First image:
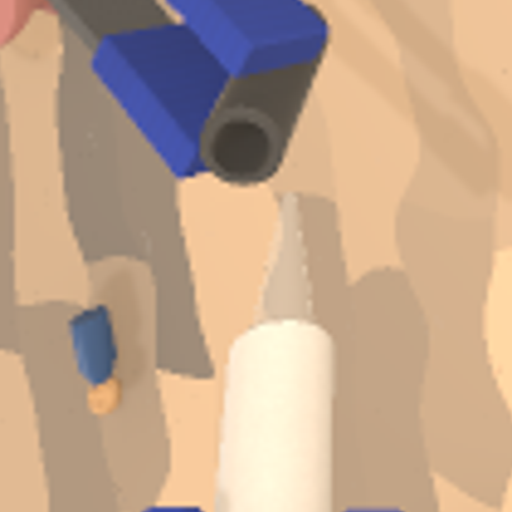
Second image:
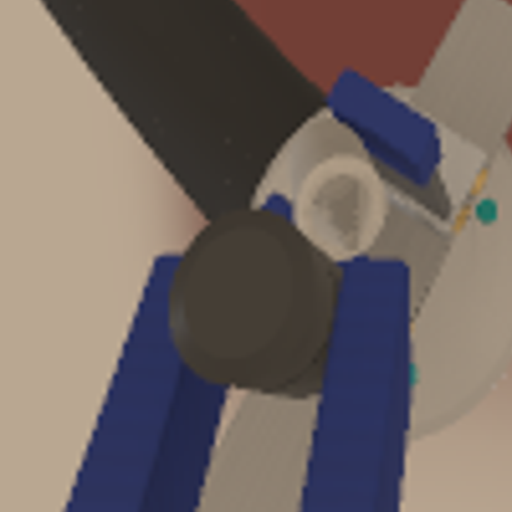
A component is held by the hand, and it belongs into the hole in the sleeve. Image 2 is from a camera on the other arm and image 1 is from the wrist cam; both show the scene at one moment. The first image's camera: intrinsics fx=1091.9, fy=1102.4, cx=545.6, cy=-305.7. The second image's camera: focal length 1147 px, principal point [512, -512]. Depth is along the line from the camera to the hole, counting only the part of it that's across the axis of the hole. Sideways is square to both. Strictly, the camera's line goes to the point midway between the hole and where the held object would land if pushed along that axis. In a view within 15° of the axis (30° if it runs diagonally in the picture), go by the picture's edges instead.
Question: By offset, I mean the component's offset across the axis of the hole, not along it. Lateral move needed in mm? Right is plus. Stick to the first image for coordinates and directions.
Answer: -8.7 mm
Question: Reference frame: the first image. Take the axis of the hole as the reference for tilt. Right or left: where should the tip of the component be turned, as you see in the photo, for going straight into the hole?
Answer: right
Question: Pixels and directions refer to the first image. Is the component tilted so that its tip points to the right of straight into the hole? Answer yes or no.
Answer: no
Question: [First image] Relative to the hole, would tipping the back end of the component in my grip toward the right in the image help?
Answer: No
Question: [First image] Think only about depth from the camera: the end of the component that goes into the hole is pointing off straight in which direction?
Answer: Toward the camera
